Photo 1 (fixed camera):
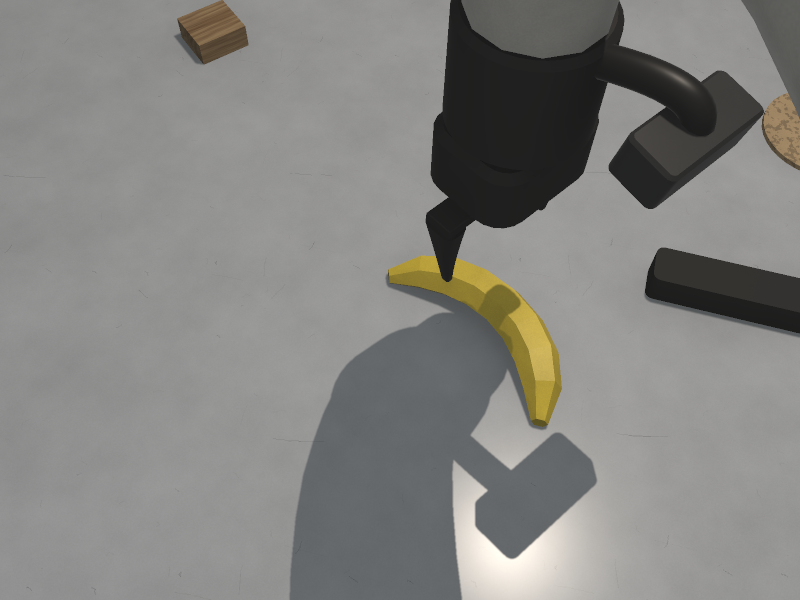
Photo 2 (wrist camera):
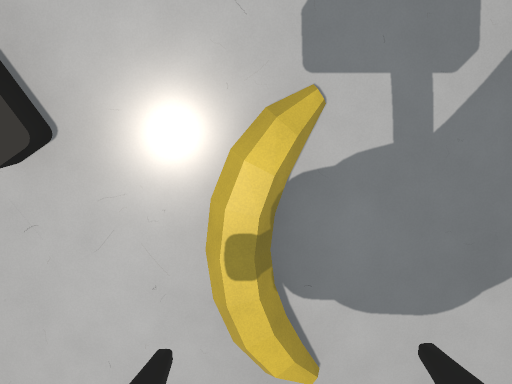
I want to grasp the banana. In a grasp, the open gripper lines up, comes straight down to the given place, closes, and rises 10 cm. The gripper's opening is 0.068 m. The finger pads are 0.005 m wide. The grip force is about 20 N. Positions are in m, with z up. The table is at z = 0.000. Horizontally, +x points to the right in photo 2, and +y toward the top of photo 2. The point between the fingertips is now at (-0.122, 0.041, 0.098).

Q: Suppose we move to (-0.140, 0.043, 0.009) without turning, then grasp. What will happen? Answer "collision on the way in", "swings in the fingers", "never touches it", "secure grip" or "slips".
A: secure grip
